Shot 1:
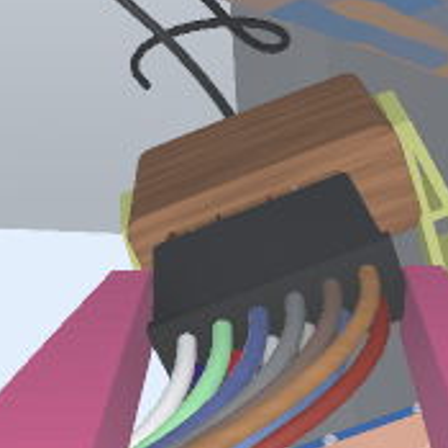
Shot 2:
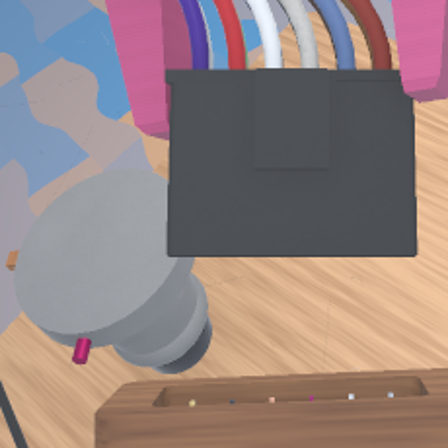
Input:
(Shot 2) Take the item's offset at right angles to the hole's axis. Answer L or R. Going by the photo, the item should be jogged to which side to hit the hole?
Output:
L
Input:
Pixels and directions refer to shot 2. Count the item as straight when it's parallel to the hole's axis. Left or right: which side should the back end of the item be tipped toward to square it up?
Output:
Left
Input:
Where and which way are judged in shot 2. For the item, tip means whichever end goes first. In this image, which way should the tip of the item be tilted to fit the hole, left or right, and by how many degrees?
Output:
Right, 2 degrees
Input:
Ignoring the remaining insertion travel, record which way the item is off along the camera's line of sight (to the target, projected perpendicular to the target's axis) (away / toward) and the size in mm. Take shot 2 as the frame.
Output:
Away, 7.7 mm
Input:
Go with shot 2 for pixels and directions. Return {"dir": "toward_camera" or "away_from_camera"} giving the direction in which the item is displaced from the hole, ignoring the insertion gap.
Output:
{"dir": "away_from_camera"}
